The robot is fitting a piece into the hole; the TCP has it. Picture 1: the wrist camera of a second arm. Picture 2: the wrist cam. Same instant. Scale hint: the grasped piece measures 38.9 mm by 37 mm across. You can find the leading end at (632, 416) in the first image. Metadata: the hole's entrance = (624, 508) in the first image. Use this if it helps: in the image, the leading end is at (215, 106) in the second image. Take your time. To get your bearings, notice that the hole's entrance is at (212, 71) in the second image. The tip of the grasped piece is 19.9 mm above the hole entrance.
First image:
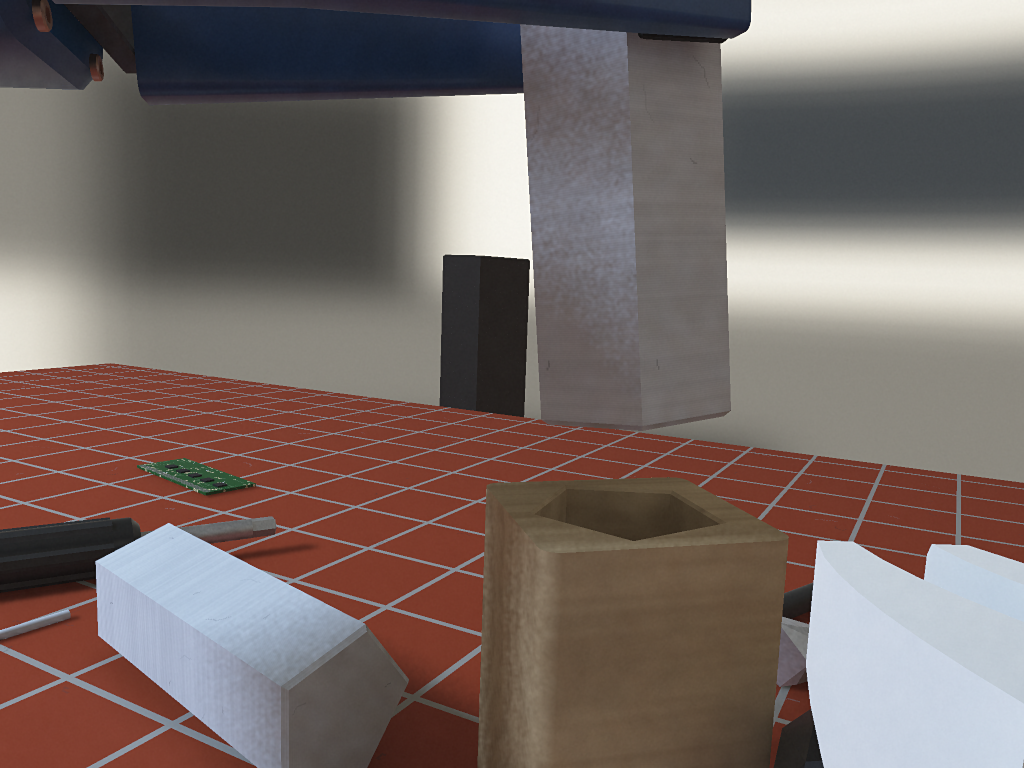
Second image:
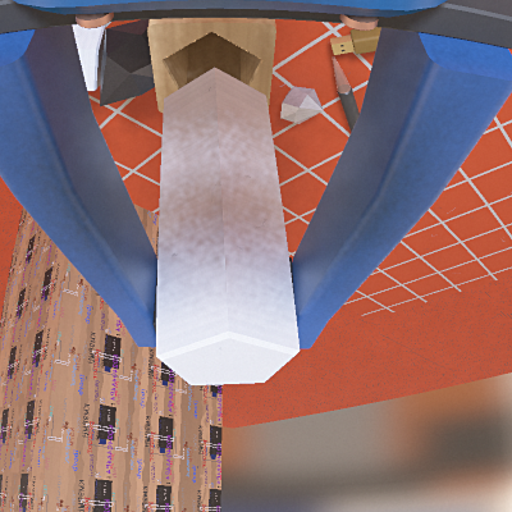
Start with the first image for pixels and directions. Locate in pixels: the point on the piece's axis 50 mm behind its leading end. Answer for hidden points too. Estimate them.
(623, 178)

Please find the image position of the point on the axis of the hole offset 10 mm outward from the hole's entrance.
(626, 463)

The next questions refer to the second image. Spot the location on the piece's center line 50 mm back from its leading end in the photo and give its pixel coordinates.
(220, 204)

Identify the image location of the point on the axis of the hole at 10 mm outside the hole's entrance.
(212, 87)

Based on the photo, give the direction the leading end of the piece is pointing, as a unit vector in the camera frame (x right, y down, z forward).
[-0.04, -0.90, 0.43]

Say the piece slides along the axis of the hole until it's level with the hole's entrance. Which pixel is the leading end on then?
(216, 73)

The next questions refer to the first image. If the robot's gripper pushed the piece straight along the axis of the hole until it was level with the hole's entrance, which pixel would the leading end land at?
(627, 506)

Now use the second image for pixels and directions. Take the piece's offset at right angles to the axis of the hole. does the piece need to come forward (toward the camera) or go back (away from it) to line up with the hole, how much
forward, 1.3 mm

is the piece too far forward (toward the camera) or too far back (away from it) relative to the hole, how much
too far back, 1.3 mm

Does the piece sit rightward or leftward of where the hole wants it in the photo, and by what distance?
Rightward, 1.5 mm

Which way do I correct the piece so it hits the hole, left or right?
left

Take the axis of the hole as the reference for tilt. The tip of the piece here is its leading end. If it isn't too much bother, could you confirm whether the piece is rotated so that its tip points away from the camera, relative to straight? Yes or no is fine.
Yes

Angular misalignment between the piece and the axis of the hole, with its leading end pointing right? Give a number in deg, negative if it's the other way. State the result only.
-3

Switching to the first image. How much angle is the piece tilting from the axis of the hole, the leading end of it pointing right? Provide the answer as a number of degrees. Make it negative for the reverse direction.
5

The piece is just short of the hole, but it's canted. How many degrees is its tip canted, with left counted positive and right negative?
-5°
